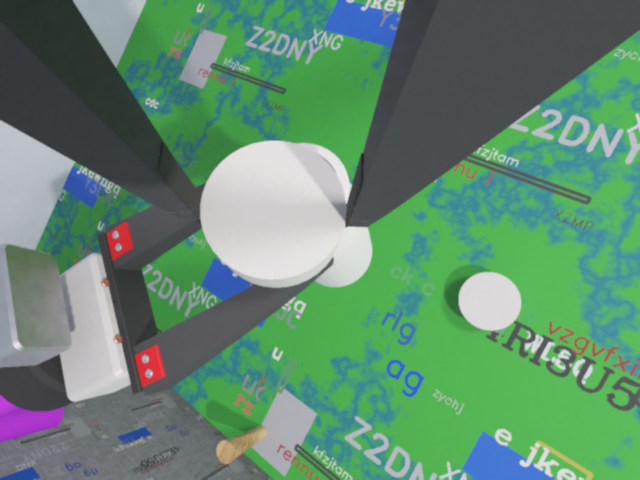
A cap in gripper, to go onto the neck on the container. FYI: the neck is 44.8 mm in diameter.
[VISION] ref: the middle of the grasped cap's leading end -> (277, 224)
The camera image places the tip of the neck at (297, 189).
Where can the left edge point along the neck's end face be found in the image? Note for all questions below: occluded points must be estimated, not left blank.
(249, 192)
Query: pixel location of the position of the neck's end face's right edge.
(346, 185)
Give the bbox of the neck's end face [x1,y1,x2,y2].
[249, 144, 346, 237]
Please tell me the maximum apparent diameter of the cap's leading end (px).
128
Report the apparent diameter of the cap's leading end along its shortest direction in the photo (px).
121
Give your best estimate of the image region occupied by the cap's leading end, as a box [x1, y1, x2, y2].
[213, 165, 340, 287]
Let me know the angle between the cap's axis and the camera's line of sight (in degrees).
17
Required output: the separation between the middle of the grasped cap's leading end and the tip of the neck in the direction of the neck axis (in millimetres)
13.0
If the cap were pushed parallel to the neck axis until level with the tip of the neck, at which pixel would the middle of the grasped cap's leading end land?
(286, 233)
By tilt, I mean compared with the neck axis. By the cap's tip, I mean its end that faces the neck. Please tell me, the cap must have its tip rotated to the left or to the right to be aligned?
To the right.
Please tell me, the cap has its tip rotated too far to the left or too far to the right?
Too far to the left.
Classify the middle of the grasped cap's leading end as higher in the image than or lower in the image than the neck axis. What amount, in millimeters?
19.4 mm lower
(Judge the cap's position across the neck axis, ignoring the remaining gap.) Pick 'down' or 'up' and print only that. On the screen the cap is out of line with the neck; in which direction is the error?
down
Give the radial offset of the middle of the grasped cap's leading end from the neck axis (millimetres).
19.8
